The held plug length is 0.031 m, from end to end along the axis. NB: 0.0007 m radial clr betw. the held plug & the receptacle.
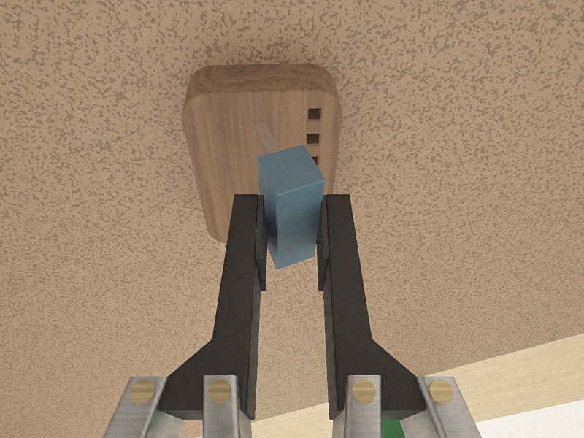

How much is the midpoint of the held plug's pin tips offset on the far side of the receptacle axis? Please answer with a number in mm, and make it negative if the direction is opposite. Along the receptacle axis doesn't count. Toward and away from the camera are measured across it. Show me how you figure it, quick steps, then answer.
Leading end at [260, 156], receptacle at [313, 139]
Gap along the axis ≈ 34.1 mm
Pushed straight in, it lands at [259, 99]
Its miss has a component of 45.7 px closer to the camera
Scale that way ≈ 2.15 px/mm
Offset = 45.7 / 2.15 = 21.3 mm
So: -21.3
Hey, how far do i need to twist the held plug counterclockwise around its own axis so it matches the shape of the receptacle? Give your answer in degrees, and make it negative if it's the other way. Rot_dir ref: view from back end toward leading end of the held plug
0
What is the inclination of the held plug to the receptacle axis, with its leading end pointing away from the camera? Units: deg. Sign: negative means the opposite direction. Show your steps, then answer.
If it were straight, the held plug would be seen about 39° from end-on
It's seen about 48° from end-on
Its back end leans 48 - 39 = 9° farther from the camera, so its leading end points closer to the camera
So: -9
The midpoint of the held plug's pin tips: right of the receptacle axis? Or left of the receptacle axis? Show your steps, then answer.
Leading end at [260, 156], receptacle at [313, 139]
Gap along the axis ≈ 34.1 mm
Pushed straight in, it lands at [259, 99]
Its miss has a component of 49.5 px left
Scale that way ≈ 2.52 px/mm
Offset = 49.5 / 2.52 = 19.6 mm
So: left
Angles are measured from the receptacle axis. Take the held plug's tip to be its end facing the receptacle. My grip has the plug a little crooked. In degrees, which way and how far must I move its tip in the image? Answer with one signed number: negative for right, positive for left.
-19°
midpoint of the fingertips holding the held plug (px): [292, 216]
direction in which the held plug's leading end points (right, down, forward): [-0.39, -0.75, 0.53]
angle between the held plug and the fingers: 23°
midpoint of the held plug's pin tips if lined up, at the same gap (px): [322, 197]
